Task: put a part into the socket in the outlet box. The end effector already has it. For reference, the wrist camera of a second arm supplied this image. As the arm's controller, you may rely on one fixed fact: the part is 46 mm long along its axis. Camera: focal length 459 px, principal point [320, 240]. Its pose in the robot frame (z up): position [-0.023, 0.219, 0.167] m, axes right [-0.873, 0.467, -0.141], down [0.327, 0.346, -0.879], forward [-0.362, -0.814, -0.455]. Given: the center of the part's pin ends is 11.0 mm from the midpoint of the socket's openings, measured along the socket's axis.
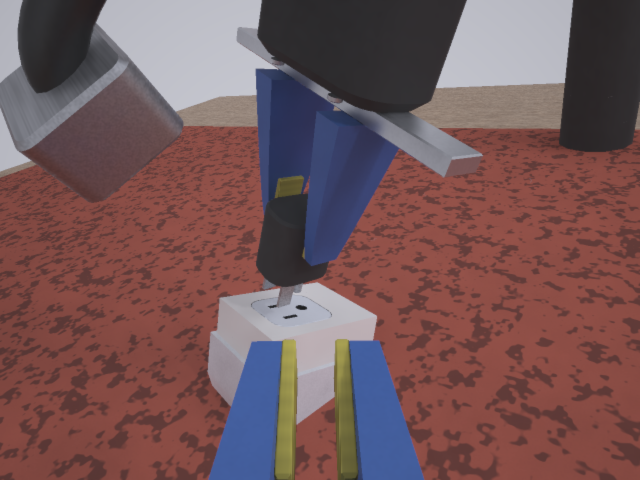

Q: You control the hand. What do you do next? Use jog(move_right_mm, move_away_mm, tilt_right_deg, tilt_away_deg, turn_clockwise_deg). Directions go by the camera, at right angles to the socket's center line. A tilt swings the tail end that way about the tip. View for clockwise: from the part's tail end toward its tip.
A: jog(3.7, 8.0, -5, 19, 0)
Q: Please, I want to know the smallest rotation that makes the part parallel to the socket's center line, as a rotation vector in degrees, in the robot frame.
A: [18, -4, 6]
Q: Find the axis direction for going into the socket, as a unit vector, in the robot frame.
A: [0.33, 0.06, -0.94]
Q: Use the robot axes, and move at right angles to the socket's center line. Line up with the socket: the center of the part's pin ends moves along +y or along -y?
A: -y
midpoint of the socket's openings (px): [291, 309]
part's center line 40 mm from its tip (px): [302, 220]
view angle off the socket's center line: 66°
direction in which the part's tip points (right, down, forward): [-0.21, 0.81, 0.55]
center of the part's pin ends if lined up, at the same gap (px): [294, 288]
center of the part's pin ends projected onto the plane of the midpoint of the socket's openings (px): [282, 315]
